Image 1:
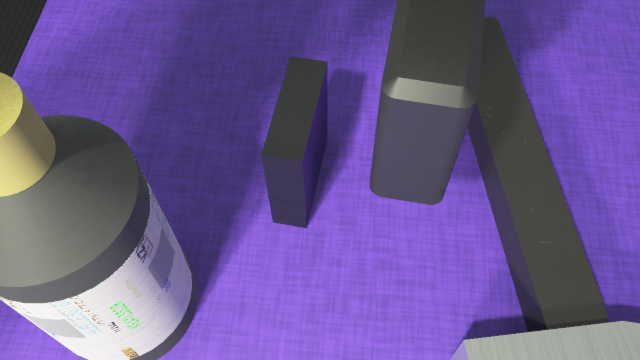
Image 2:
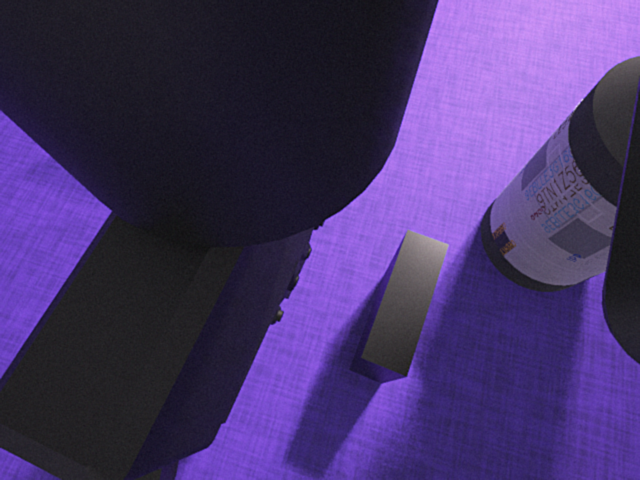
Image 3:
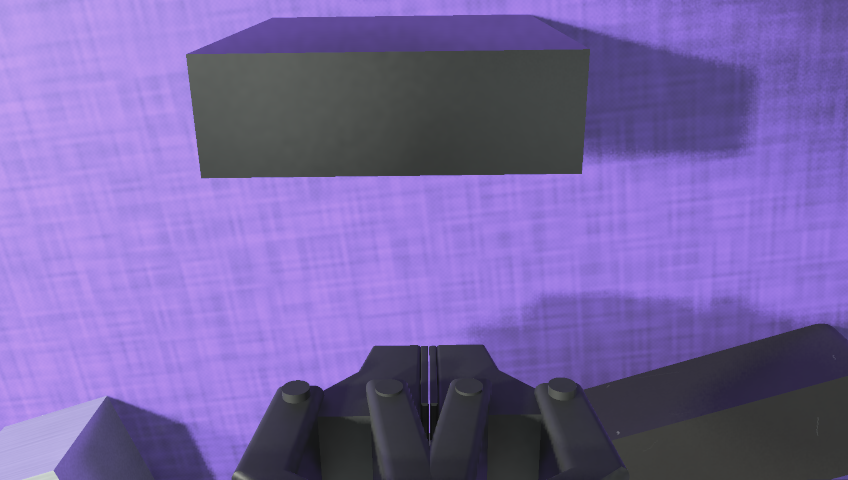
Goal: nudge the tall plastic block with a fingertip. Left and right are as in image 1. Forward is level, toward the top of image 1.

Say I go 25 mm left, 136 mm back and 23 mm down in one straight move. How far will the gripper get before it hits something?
All the way
